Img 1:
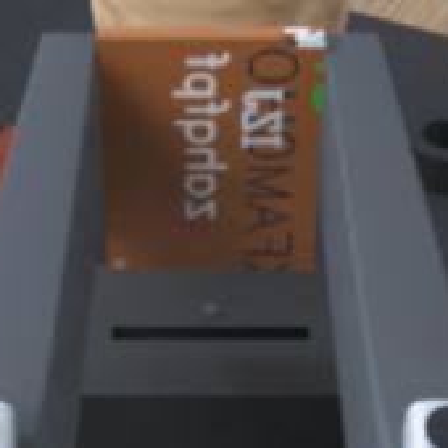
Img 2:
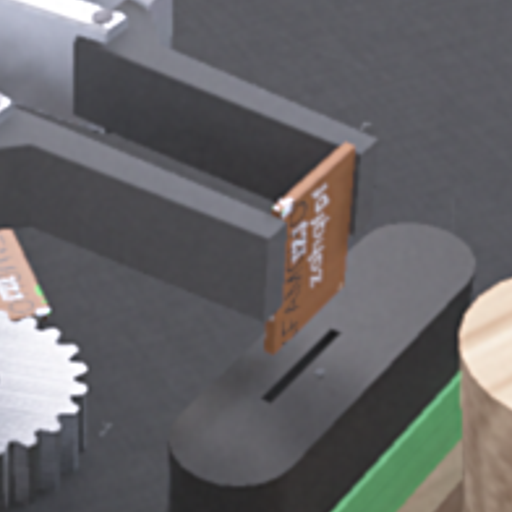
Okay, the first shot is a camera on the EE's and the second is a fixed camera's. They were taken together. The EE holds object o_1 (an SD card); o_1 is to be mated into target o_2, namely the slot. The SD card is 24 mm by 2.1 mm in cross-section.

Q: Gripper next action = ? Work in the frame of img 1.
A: It's lined up and straight, so guide it straight in.
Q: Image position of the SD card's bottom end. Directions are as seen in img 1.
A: (210, 265)
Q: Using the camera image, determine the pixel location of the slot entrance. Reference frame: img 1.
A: (210, 333)
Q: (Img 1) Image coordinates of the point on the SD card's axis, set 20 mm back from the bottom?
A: (210, 125)
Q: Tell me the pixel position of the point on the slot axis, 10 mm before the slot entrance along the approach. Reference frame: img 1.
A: (210, 270)
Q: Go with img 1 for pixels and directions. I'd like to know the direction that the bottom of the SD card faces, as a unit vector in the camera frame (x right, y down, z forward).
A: [0.00, 0.83, 0.55]
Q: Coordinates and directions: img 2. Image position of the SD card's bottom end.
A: (304, 318)
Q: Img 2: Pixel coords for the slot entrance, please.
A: (301, 365)
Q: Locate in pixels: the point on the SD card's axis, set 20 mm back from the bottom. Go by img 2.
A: (310, 230)
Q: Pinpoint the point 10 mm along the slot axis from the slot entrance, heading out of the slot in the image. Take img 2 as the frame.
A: (304, 322)
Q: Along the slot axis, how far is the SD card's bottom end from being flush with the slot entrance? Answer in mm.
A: 10.9 mm
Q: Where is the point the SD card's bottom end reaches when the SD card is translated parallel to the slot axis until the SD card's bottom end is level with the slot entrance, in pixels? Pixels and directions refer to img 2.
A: (301, 365)
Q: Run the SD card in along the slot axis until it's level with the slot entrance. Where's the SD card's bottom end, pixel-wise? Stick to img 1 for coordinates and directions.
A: (210, 333)
